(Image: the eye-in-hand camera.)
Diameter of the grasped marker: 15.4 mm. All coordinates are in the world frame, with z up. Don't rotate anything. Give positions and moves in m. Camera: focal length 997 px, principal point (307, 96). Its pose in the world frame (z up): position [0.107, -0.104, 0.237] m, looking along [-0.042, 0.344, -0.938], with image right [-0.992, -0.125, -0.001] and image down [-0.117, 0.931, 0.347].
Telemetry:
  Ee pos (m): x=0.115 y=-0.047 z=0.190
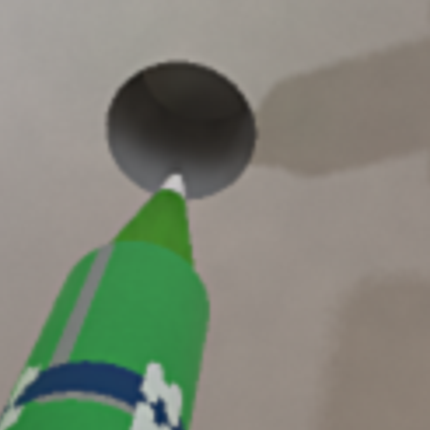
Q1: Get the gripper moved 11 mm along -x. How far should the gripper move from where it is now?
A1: x=-0.011 y=0.000 z=0.000
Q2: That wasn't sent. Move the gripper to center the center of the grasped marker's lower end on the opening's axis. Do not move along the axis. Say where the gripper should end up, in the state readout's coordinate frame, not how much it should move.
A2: x=0.115 y=-0.051 z=0.190
